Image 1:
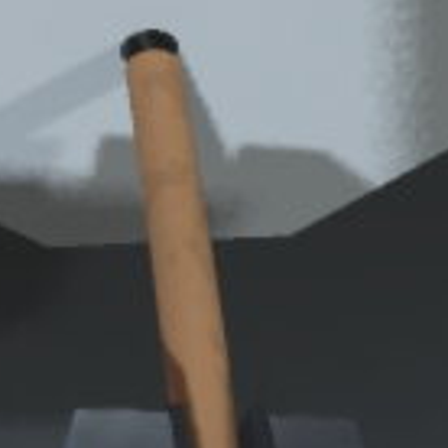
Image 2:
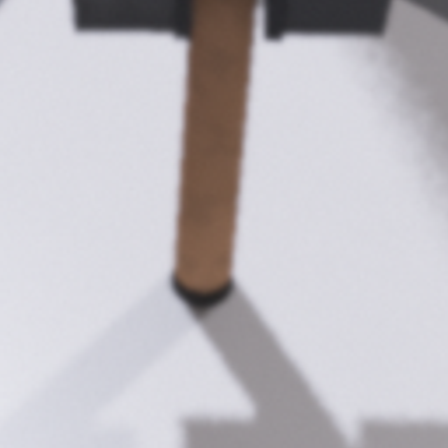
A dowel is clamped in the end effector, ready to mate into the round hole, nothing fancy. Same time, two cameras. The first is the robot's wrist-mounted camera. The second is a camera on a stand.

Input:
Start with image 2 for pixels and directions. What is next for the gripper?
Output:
It's lined up and straight, so push it straight in.
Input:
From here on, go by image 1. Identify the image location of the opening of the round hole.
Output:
(149, 49)
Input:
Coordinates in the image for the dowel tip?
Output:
(152, 68)
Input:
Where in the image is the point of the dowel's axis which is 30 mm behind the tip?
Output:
(198, 380)
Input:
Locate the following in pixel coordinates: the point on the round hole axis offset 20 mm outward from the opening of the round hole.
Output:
(179, 242)
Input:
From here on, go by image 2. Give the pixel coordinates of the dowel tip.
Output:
(203, 264)
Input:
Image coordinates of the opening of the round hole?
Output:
(202, 280)
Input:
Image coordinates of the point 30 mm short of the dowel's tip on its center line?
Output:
(222, 22)
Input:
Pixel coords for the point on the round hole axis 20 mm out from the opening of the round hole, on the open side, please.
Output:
(213, 127)
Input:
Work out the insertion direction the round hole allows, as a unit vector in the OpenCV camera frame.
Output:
[0.00, 0.64, 0.77]
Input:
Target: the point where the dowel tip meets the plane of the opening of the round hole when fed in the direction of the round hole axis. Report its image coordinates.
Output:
(202, 280)
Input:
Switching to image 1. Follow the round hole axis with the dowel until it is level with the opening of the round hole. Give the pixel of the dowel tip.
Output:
(149, 49)
